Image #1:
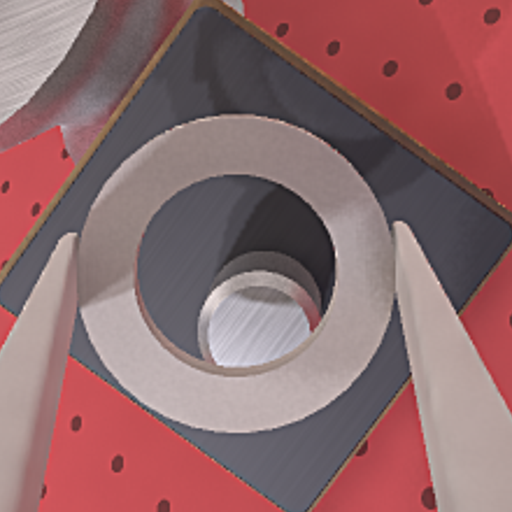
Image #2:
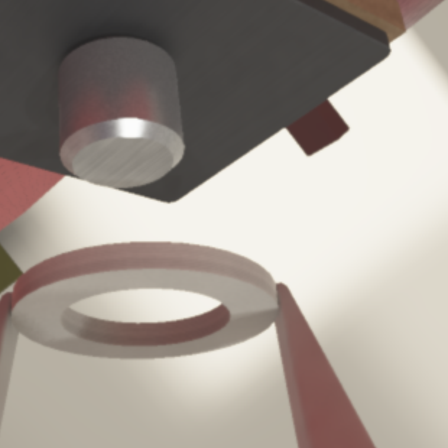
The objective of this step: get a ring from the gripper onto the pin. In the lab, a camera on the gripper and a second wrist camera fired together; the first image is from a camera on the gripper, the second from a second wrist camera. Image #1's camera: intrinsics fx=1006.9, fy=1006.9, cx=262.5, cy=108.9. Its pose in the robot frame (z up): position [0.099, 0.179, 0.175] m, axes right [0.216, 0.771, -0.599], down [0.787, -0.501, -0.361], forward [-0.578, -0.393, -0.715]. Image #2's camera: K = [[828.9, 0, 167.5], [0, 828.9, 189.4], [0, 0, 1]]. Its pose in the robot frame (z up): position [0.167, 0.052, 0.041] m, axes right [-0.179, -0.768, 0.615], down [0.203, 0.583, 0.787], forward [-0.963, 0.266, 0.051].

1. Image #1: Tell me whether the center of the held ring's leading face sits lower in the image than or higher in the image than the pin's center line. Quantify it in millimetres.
15.6 mm higher

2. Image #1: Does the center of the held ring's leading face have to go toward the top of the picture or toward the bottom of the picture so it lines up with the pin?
down

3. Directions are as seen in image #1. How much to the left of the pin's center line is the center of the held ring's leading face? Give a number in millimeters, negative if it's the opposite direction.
2.4

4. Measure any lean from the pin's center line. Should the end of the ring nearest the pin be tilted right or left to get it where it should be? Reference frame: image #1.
right

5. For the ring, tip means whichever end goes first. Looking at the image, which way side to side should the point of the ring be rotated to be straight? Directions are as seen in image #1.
Right
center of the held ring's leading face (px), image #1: [236, 269]
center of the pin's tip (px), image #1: [259, 336]
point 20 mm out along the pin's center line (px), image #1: [252, 375]
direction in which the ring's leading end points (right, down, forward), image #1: [0.00, -0.06, 1.00]
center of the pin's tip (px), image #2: [123, 163]
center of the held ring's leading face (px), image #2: [145, 294]
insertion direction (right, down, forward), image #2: [-0.08, -0.88, 0.47]
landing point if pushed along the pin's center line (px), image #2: [138, 204]
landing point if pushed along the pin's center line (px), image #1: [244, 244]
